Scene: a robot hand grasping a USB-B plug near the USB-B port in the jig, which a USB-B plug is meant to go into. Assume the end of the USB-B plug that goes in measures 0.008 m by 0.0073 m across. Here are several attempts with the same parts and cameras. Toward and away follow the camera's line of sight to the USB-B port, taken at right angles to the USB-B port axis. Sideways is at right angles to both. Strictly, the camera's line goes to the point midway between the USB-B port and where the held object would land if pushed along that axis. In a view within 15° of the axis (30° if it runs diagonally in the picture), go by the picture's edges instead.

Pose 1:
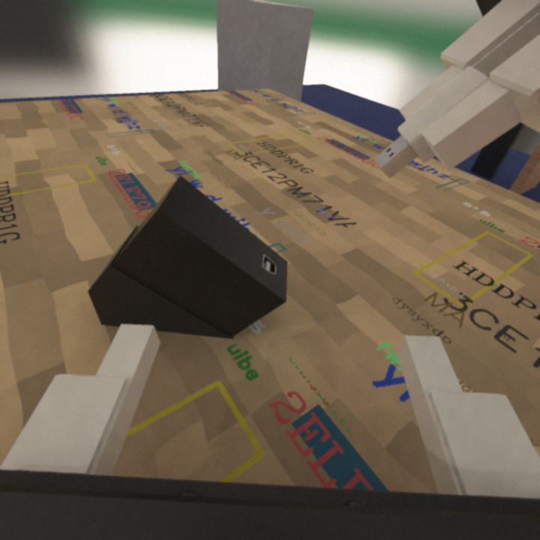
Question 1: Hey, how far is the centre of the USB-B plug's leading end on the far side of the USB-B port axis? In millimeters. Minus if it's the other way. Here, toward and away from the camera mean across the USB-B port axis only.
1.3
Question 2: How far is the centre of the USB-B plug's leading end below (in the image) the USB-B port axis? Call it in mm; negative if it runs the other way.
-2.9
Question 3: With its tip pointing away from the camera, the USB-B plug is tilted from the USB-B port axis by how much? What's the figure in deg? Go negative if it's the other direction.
1
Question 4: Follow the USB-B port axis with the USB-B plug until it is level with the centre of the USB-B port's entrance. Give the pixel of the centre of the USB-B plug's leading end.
(266, 259)
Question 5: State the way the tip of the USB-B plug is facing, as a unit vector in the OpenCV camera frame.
[-0.66, 0.53, 0.53]

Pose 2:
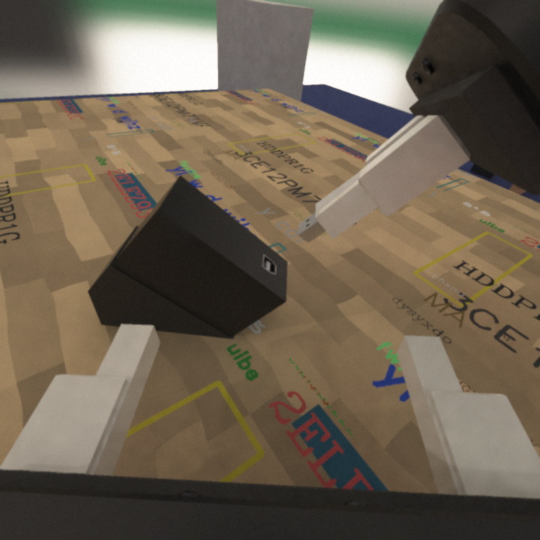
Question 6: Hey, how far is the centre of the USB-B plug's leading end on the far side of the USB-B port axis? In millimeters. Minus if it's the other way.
3.8
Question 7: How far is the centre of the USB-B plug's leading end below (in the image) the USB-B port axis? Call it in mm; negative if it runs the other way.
-1.8
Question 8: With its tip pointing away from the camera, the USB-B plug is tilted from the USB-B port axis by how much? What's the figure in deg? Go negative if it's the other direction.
1
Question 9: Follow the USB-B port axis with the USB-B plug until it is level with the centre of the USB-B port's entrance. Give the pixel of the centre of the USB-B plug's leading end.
(270, 260)
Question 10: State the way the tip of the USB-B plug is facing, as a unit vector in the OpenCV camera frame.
[-0.71, 0.47, 0.52]

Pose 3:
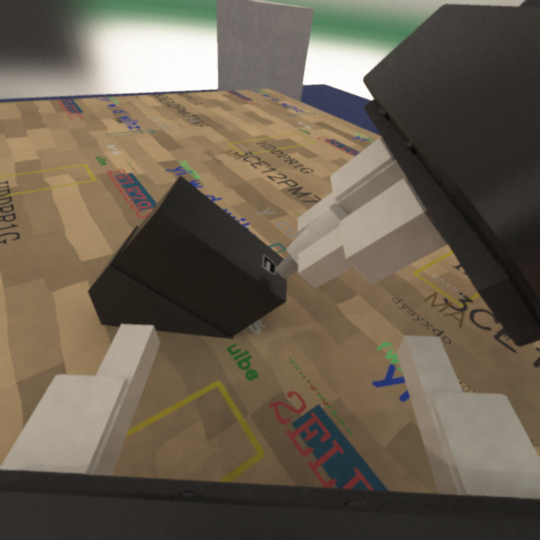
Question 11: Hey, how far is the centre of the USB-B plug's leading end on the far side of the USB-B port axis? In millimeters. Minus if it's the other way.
-3.6
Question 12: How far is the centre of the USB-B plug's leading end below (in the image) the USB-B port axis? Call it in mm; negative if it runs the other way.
6.5
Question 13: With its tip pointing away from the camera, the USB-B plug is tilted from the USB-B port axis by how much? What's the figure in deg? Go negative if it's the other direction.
1
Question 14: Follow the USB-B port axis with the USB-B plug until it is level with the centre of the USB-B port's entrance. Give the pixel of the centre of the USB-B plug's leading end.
(274, 278)
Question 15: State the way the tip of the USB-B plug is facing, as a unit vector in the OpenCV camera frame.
[-0.61, 0.59, 0.52]

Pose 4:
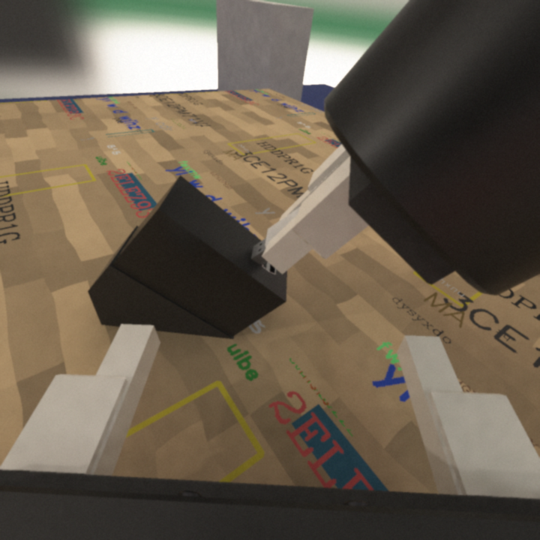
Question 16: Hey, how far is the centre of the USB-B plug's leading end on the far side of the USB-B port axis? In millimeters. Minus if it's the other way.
-4.9
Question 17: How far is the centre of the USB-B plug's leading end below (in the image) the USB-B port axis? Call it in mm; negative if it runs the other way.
-6.8
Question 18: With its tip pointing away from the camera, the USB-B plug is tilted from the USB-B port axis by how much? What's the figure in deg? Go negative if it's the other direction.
7
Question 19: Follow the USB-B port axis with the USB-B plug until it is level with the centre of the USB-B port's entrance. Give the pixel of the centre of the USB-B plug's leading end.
(256, 257)
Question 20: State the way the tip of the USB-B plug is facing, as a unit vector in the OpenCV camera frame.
[-0.70, 0.40, 0.60]

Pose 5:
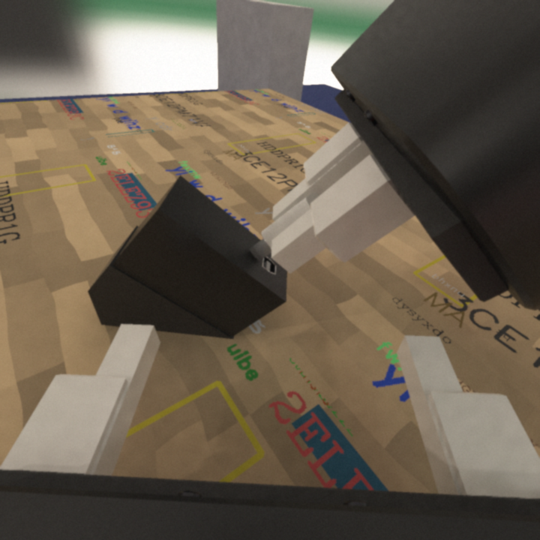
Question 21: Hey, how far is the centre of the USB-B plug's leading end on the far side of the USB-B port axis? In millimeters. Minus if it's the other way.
-4.2
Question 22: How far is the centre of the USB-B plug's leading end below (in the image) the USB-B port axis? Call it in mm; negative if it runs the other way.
-8.4
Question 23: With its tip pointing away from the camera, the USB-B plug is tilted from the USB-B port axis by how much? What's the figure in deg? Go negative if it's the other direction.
7
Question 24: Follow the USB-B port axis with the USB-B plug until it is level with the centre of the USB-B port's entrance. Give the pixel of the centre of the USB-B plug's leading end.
(255, 254)
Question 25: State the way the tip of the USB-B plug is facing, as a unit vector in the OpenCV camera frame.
[-0.67, 0.43, 0.60]

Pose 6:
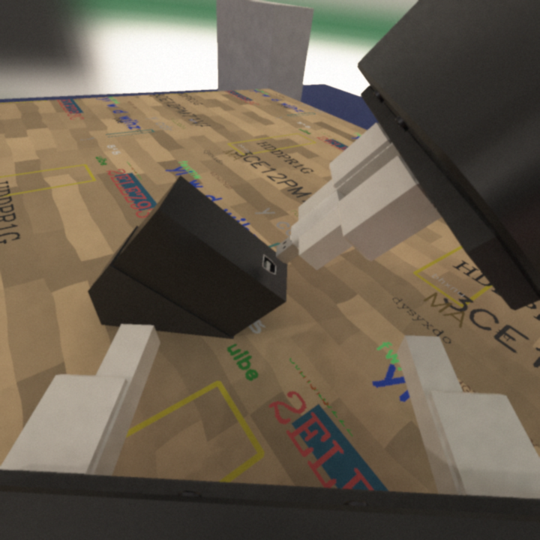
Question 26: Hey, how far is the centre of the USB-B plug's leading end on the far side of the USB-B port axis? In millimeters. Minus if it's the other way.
0.0
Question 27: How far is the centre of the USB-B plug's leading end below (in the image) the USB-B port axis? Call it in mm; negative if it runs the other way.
0.0
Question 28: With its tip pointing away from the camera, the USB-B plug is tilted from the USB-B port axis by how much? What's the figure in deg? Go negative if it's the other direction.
0
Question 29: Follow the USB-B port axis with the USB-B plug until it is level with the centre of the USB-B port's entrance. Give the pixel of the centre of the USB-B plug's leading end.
(269, 265)
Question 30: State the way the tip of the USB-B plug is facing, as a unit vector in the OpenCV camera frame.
[-0.69, 0.52, 0.51]

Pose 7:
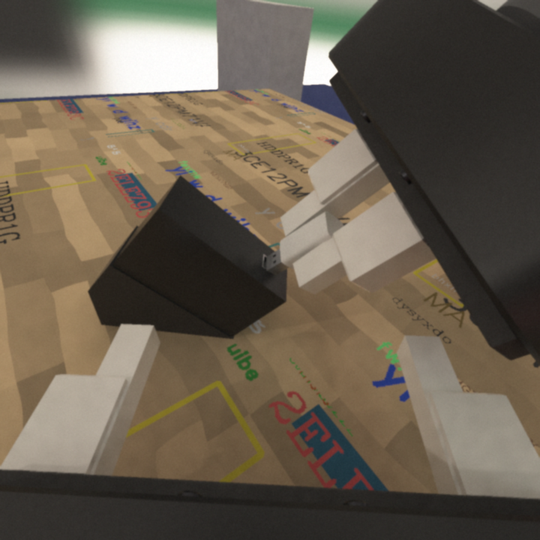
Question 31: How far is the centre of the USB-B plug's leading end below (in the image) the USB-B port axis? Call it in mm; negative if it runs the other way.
1.2
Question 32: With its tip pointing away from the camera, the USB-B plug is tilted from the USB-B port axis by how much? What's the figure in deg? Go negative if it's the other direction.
8
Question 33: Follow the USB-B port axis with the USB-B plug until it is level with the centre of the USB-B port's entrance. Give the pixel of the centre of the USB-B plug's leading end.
(270, 267)
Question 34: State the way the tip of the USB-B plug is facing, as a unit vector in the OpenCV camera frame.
[-0.68, 0.40, 0.62]

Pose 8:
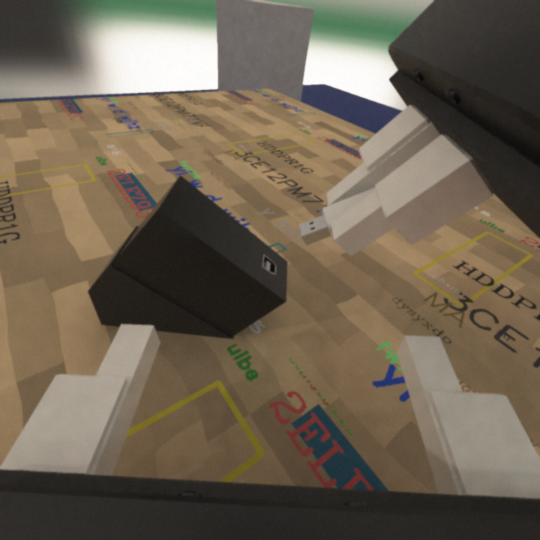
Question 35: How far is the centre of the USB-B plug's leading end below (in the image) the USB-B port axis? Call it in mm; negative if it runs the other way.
-1.4
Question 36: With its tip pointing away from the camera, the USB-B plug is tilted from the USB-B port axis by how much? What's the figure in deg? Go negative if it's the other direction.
-14
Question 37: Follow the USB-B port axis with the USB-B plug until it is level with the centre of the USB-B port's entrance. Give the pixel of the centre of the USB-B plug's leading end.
(267, 263)
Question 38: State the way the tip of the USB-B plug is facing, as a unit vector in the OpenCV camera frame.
[-0.91, 0.32, 0.27]
